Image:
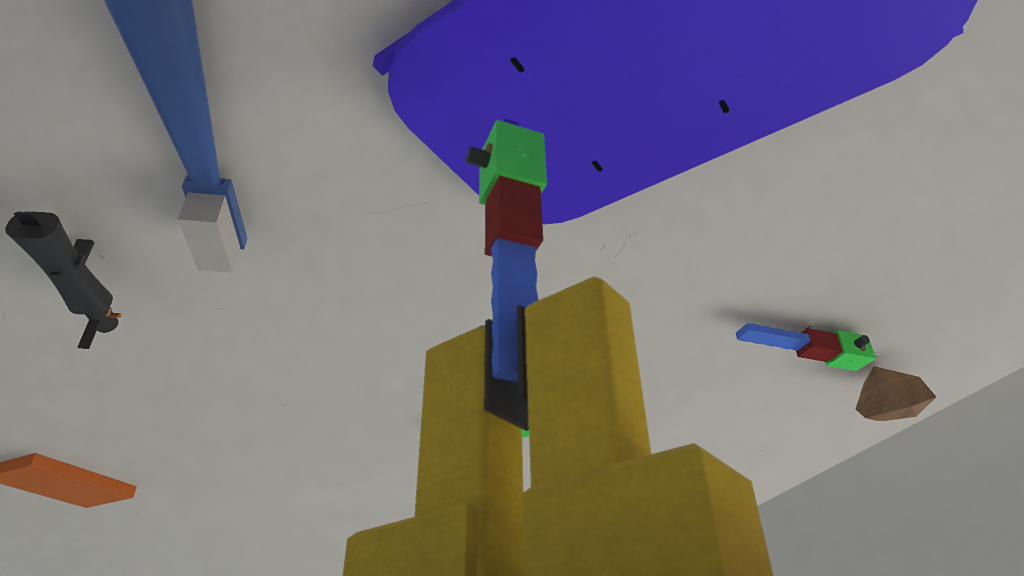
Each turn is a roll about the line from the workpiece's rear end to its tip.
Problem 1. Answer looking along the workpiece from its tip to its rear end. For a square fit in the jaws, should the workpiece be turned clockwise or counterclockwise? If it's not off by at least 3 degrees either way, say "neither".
Counterclockwise
